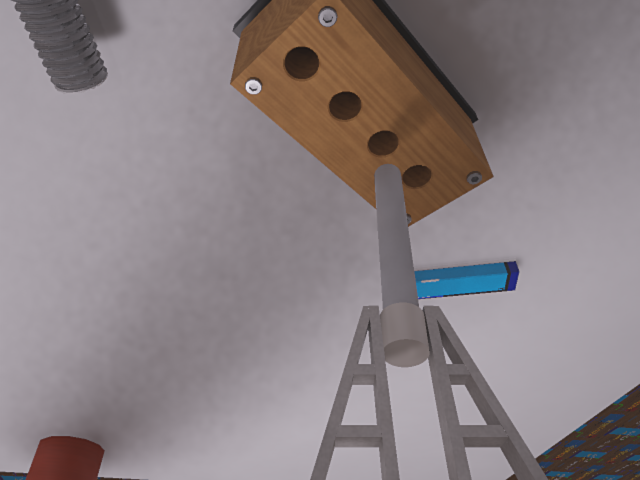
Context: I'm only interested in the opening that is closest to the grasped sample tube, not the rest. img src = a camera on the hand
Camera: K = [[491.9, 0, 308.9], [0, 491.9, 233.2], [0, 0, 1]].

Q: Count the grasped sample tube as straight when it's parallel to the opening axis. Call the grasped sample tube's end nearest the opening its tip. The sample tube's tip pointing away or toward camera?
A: away
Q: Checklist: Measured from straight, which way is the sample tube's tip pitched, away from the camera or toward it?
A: The tip is pitched 6° away from the camera.
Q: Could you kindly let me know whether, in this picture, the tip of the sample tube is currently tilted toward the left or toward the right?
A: The tip is tilted toward the right.
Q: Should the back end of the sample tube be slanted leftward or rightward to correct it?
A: It should be slanted rightward.
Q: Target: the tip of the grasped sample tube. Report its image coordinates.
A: (387, 173)
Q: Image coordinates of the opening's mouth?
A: (383, 144)
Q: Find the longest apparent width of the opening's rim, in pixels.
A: 31 px
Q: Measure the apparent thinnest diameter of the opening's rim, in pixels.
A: 25 px
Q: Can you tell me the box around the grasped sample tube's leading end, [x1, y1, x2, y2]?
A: [375, 163, 399, 183]
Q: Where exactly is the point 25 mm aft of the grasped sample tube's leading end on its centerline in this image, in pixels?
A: (392, 220)
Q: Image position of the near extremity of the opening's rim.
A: (381, 131)
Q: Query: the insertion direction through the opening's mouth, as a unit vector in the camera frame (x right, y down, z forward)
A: [0.00, -0.72, 0.69]
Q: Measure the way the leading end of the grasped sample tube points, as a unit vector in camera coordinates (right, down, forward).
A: [0.06, -0.65, 0.76]
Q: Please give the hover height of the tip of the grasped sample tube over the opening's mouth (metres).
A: 0.017 m
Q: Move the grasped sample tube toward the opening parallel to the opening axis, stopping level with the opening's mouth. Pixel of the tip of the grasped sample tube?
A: (382, 143)
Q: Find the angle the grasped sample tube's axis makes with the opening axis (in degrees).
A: 6 degrees
